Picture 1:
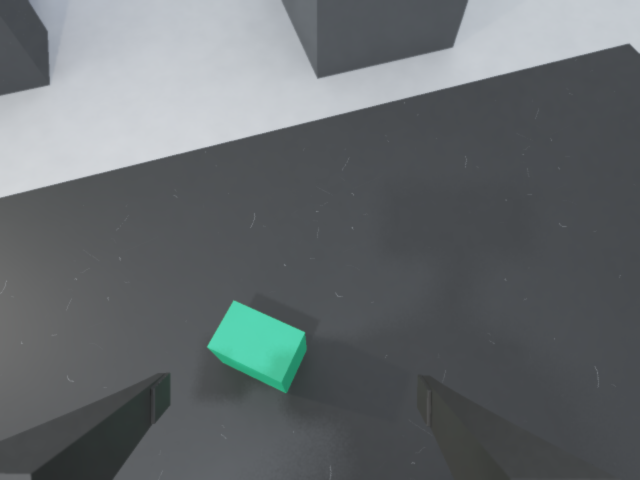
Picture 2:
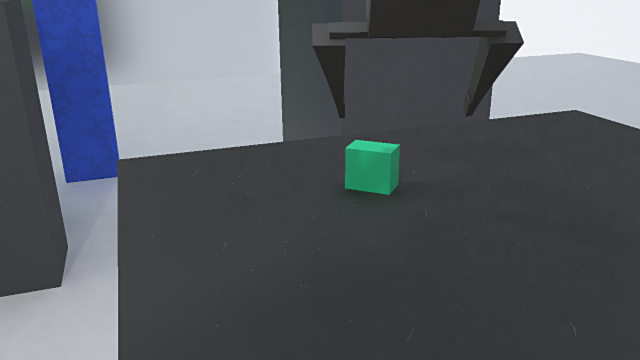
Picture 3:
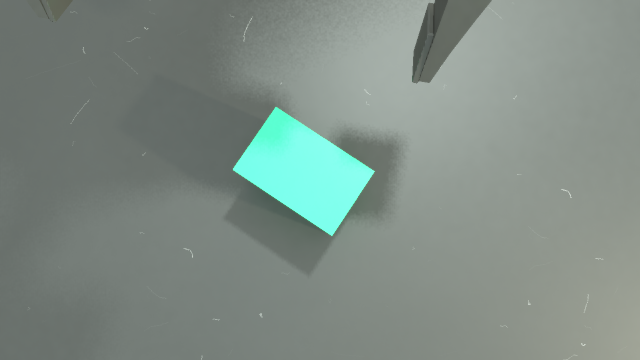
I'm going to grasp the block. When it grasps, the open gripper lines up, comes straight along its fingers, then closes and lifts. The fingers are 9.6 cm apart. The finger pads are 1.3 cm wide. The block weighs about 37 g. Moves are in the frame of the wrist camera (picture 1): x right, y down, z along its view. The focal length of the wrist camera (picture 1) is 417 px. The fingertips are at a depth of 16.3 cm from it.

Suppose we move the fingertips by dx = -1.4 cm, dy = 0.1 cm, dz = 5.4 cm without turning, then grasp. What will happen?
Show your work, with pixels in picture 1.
Open fingertips: (180, 352) and (365, 354)
Their height above the table: 2.6 cm
Way in: clear.
The fingers overlap it by 1.7 cm from their tips.
Width at the pads: 4.6 cm
Once gripped, the pads press on it about 10° from head-on.
Weight: about 37 g
Center of mass: (261, 348)
The pads can hold that.
Answer: It's held firmly, and lifts cleanly.
